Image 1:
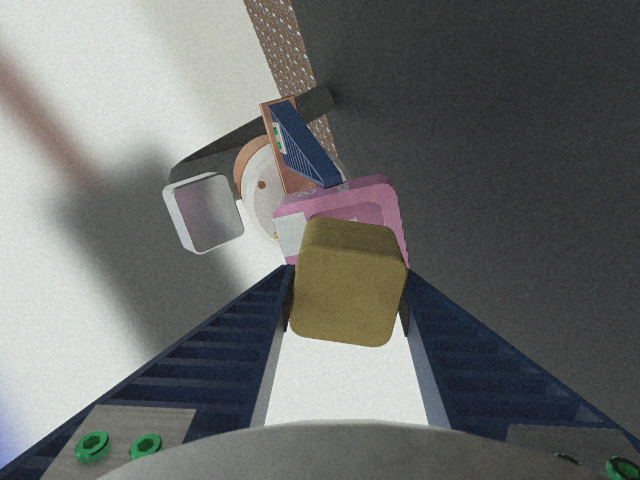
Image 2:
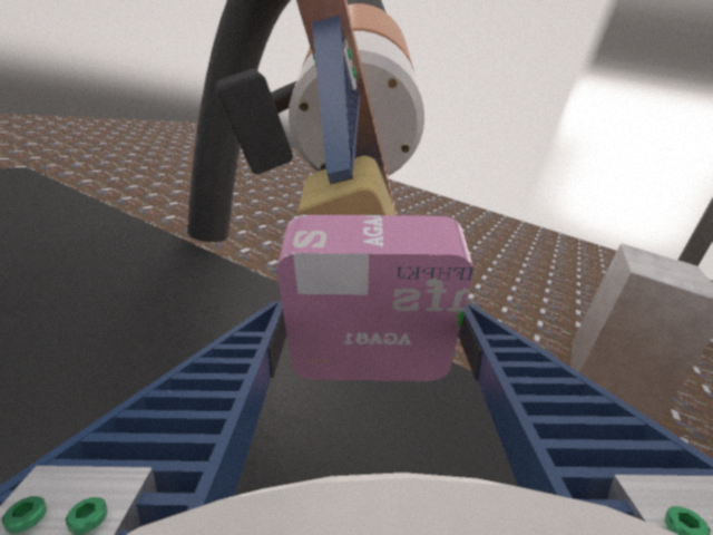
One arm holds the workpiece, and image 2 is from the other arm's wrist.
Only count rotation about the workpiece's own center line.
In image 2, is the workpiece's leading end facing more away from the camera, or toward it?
Toward

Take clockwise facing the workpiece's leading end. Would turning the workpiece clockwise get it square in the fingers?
Yes

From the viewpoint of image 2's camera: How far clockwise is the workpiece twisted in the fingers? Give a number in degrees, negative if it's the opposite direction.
-7.4

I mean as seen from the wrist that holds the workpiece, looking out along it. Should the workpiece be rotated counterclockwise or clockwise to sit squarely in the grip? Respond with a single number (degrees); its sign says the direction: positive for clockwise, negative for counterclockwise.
-7.4

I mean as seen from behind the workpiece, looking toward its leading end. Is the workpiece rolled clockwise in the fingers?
Yes
